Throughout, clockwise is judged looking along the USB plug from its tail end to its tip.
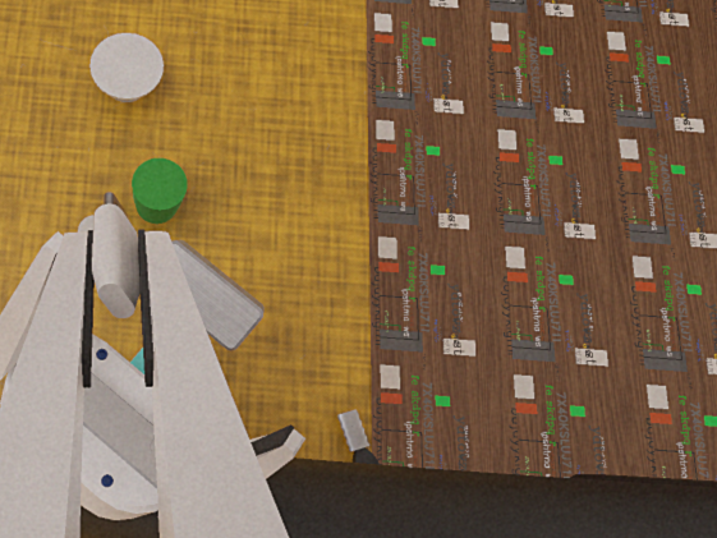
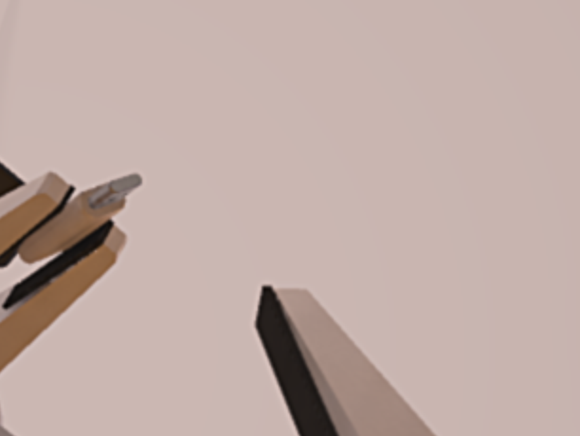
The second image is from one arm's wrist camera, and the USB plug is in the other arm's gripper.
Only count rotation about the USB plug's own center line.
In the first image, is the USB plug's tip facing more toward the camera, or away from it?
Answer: away
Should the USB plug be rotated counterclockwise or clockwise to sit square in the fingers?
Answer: clockwise
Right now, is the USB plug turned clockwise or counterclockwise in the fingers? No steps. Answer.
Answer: counterclockwise
